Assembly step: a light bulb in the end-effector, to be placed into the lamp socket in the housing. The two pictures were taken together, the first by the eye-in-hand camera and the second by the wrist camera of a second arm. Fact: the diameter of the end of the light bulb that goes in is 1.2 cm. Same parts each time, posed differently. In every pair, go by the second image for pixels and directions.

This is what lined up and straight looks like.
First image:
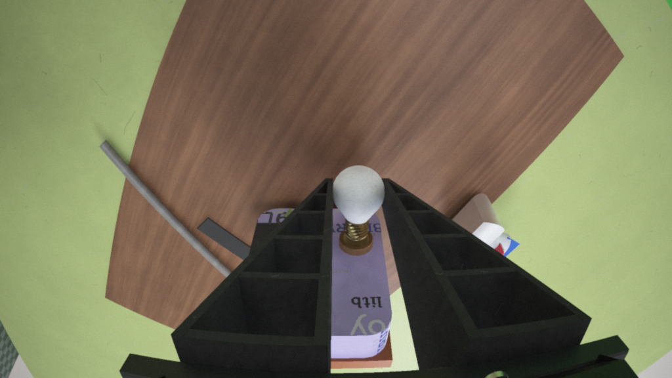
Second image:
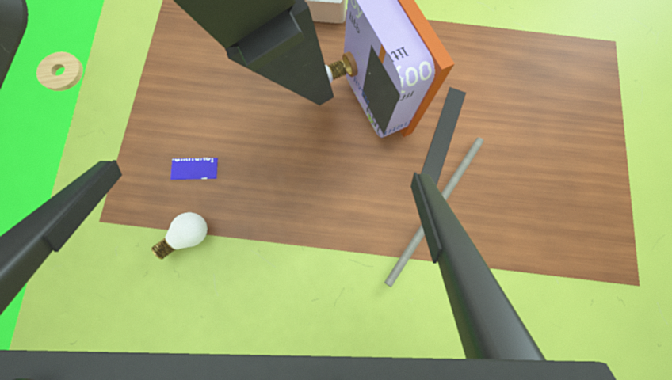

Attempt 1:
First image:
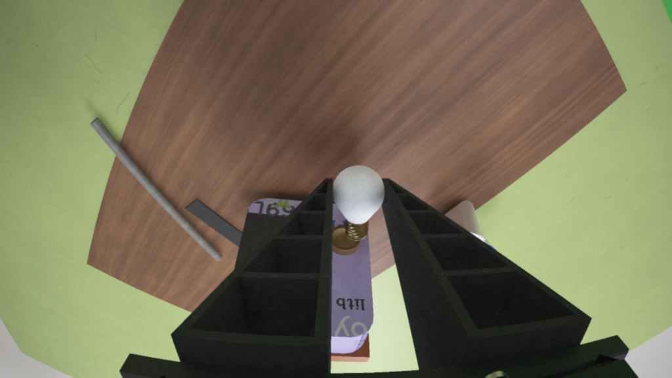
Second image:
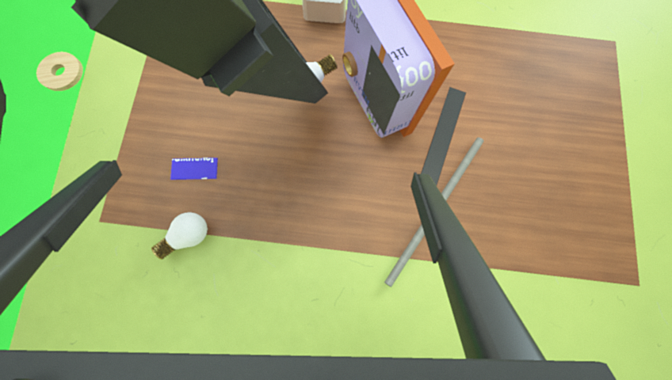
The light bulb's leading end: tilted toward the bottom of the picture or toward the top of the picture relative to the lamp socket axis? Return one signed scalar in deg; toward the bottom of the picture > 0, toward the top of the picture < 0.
-9
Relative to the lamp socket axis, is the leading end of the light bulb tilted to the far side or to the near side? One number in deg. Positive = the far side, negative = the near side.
-2

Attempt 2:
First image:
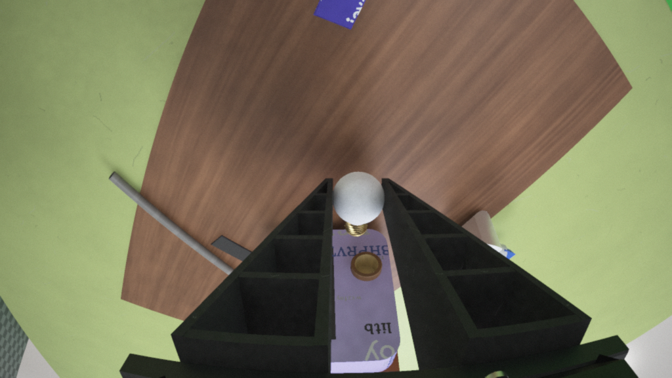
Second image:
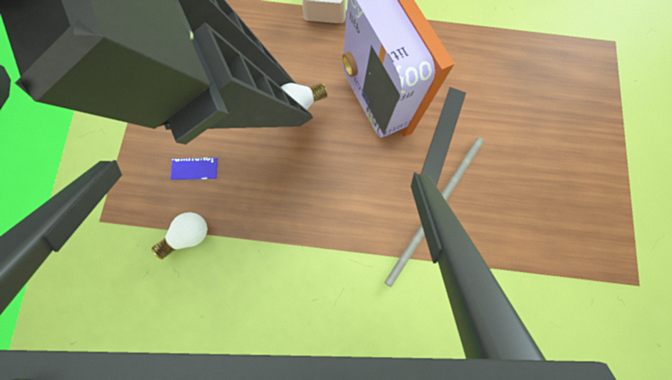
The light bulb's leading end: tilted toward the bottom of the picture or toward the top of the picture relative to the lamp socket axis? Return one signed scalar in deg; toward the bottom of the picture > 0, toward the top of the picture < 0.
4
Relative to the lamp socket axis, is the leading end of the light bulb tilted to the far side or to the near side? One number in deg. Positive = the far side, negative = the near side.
8

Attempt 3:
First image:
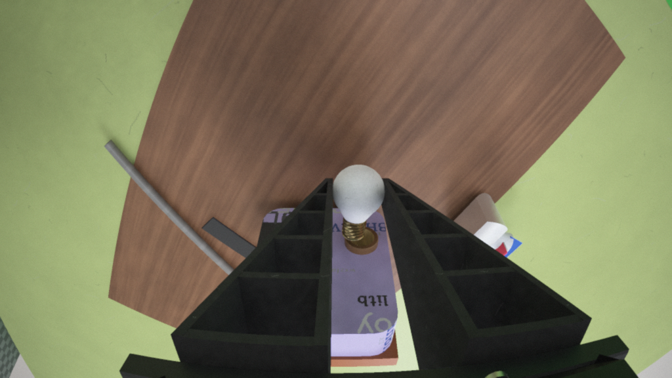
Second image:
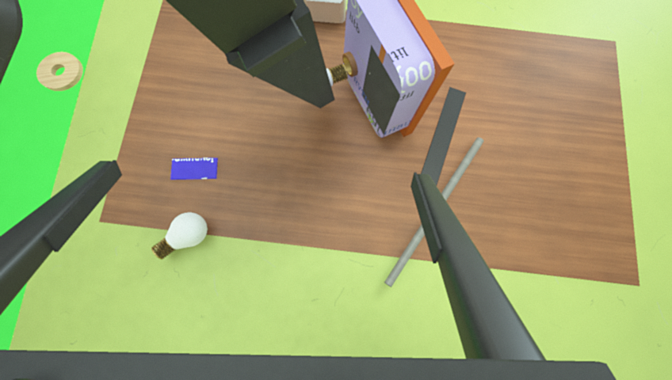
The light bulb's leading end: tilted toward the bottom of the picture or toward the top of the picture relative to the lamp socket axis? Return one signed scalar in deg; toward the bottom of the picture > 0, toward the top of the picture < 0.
2
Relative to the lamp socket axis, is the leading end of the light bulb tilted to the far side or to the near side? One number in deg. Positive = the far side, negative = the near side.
-4

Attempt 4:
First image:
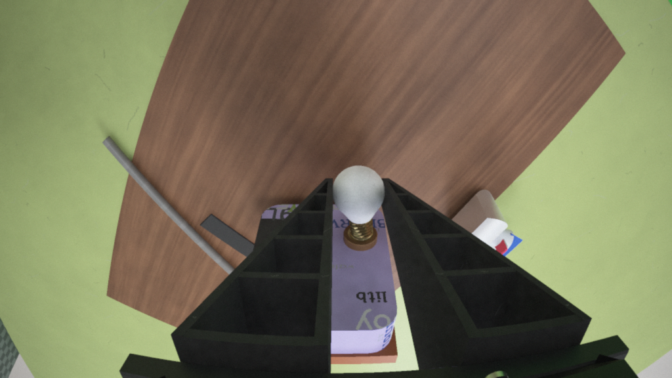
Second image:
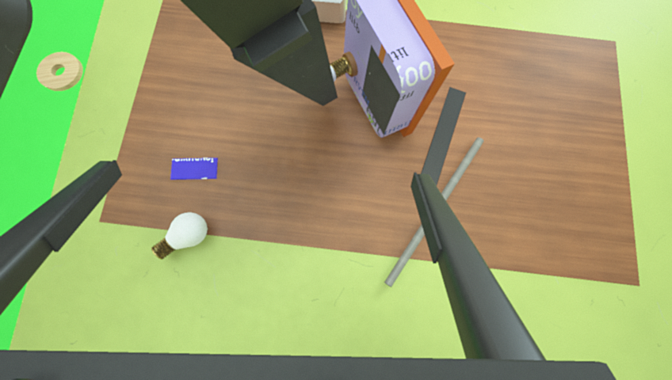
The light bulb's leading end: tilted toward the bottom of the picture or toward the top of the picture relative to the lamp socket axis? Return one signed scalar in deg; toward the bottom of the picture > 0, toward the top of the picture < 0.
-5
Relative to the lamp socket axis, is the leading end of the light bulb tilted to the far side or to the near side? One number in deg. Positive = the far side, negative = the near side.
3
